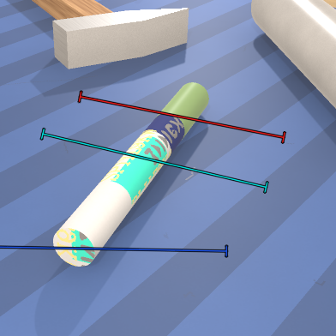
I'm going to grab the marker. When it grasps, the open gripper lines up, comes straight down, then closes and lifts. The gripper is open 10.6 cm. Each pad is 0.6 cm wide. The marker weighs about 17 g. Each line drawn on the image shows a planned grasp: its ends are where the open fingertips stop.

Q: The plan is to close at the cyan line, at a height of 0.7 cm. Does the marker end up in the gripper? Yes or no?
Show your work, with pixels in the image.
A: Open fingertips: [42, 133] and [266, 187]
Way in: clear.
The fingers overlap it by 0.9 cm from their tips.
Width at the pads: 1.5 cm
Once gripped, the pads press on it head-on.
Weight: about 17 g
Center of mass: [145, 157], 0.0 cm horizontally from the middle of where it's gripped
The pads can hold that.
Answer: Yes
